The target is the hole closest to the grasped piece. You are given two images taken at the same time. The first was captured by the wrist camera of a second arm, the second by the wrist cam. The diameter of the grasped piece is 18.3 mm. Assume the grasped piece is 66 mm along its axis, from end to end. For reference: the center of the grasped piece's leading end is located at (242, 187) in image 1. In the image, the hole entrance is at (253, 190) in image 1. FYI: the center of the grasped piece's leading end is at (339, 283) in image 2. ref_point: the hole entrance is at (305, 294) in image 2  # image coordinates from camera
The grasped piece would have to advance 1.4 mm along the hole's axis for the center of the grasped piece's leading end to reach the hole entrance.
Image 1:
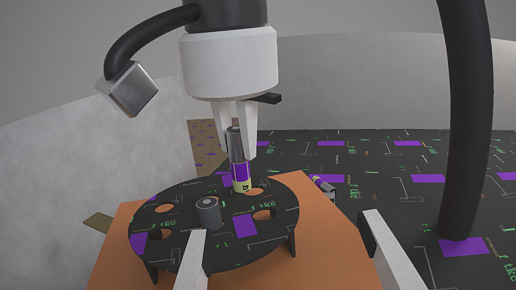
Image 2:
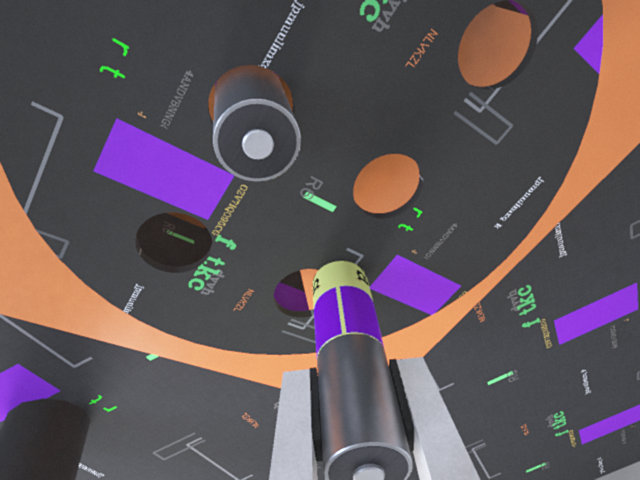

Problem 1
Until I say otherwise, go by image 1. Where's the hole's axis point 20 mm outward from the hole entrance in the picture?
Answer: (251, 172)

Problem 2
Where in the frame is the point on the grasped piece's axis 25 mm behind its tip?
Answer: (239, 166)

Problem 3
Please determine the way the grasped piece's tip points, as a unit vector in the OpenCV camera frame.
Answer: [0.05, 0.88, 0.46]

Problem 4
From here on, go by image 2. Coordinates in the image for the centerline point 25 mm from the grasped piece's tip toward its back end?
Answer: (347, 336)

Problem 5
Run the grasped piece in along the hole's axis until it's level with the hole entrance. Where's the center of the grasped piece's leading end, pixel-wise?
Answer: (339, 281)

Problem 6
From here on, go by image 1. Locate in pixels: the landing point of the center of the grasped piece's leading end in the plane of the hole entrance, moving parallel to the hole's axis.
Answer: (242, 188)

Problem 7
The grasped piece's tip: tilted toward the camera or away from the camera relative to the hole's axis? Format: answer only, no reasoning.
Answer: away

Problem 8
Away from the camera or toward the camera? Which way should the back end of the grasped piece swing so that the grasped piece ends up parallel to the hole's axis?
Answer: away

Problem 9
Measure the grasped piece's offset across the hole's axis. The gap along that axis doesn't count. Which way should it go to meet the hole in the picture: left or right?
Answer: Right

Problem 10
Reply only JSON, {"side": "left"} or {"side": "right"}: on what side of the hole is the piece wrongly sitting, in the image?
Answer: {"side": "left"}

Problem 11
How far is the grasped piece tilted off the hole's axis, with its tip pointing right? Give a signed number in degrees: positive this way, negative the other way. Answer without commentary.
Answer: -1.5

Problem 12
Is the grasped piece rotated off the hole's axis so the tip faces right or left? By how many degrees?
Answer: 1.5 deg left

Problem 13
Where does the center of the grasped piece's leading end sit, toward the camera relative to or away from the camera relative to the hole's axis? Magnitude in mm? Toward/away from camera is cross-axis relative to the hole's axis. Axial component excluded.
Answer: 5.9 mm away

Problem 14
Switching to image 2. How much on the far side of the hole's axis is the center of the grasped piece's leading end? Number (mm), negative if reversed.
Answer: -1.6
